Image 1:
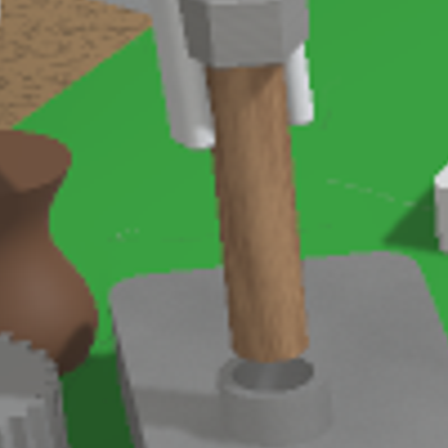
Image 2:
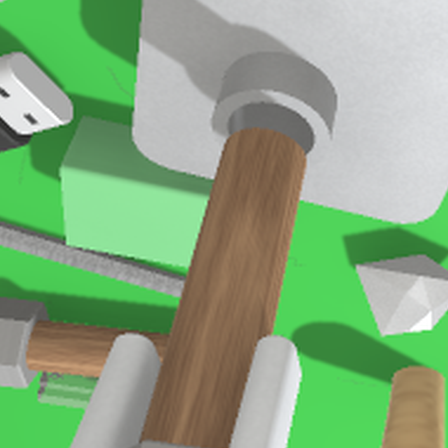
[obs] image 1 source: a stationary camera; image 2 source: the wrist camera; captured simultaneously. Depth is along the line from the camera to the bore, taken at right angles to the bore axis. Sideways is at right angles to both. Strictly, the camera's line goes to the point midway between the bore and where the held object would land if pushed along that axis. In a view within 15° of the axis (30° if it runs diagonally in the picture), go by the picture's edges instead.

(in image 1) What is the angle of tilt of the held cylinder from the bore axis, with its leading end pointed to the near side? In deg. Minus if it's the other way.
0
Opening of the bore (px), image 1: [273, 373]
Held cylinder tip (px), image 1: [269, 344]
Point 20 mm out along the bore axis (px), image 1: [262, 268]
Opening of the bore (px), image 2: [271, 133]
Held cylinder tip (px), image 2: [265, 156]
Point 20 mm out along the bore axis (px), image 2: [248, 225]
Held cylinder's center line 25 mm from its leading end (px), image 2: [235, 281]
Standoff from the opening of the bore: 5.5 mm
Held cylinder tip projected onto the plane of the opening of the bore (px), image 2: [271, 133]
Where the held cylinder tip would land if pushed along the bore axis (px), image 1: [272, 373]
